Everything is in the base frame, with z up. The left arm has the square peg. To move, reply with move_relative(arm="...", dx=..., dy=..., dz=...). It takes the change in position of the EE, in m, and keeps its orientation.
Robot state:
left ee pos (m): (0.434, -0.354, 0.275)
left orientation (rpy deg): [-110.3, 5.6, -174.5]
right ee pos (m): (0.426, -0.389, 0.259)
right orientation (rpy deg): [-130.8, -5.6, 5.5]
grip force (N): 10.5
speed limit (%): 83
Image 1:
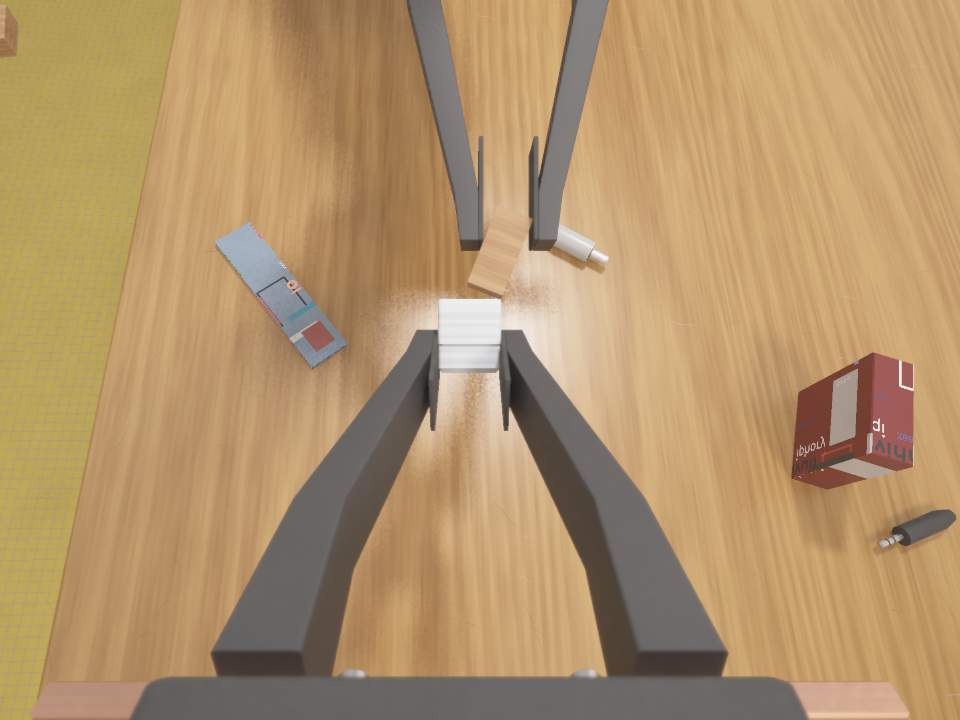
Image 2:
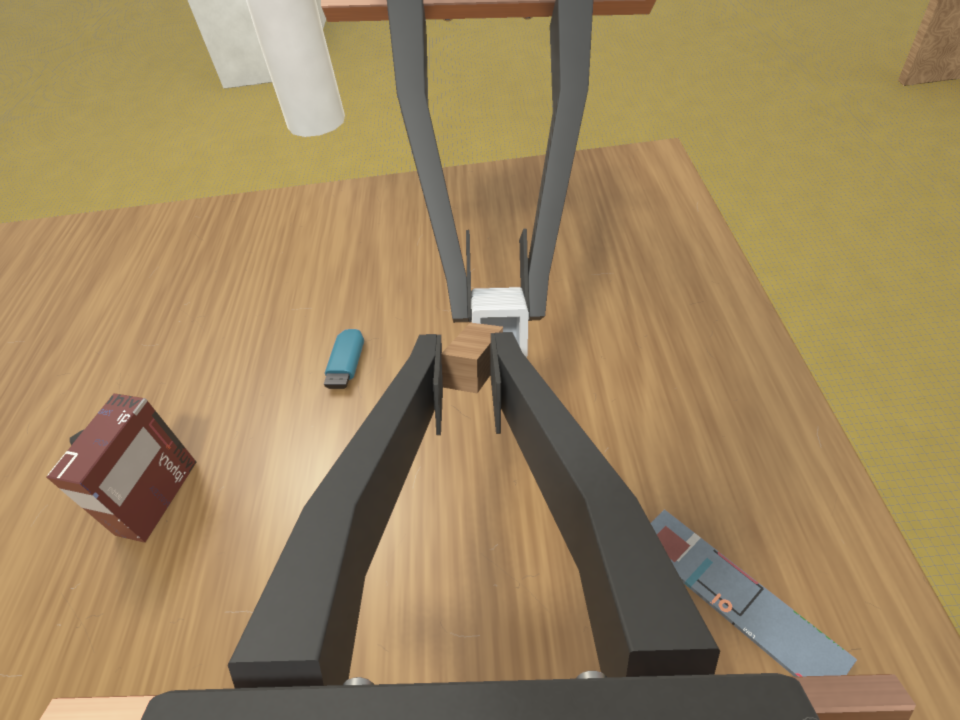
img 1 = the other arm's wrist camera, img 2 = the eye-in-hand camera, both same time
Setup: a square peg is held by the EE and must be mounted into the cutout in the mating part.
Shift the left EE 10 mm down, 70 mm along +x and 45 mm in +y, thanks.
move_relative(arm="left", dx=0.070, dy=0.045, dz=-0.010)
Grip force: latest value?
10.5 N
